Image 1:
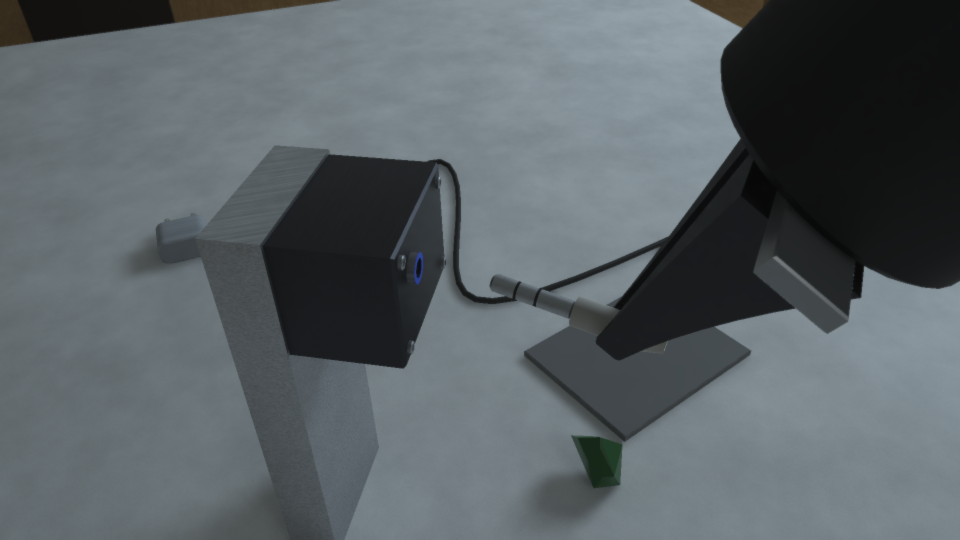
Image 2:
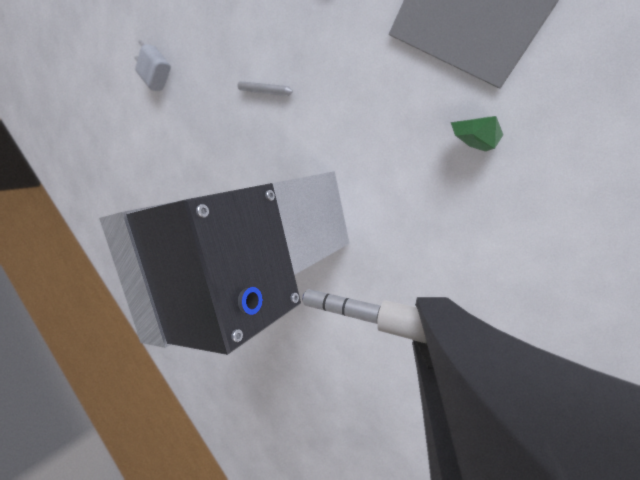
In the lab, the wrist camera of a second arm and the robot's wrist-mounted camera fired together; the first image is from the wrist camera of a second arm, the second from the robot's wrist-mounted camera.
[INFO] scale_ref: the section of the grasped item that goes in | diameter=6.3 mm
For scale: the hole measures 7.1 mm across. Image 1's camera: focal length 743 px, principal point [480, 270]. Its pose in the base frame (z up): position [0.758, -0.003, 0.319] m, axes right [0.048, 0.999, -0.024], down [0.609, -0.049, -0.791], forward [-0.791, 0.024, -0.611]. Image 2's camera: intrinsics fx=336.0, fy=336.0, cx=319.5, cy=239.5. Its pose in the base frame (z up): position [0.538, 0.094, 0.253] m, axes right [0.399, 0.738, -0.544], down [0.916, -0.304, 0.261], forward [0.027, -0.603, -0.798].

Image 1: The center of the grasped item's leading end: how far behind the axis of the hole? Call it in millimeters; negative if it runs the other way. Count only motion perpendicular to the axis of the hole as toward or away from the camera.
2.7
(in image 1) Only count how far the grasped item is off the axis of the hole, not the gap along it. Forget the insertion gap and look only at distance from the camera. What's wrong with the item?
Too far from the camera.
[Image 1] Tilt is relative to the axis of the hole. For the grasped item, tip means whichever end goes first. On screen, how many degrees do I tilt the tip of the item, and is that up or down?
13°, down
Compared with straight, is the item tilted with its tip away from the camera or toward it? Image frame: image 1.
It's tilted with its tip away from the camera.
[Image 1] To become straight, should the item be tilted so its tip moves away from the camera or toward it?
It should be tilted so its tip moves toward the camera.
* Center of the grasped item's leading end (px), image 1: [492, 281]
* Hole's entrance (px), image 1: [418, 268]
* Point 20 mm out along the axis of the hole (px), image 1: [475, 273]
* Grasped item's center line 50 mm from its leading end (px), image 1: [632, 331]
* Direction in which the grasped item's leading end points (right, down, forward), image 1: [-0.90, -0.32, 0.29]
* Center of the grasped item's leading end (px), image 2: [305, 296]
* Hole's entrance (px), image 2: [252, 300]
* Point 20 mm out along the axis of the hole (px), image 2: [289, 302]
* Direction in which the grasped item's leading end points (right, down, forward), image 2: [-0.89, -0.14, 0.44]
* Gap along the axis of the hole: 25.6 mm
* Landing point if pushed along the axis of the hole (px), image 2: [257, 295]
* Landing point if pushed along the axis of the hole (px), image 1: [420, 274]
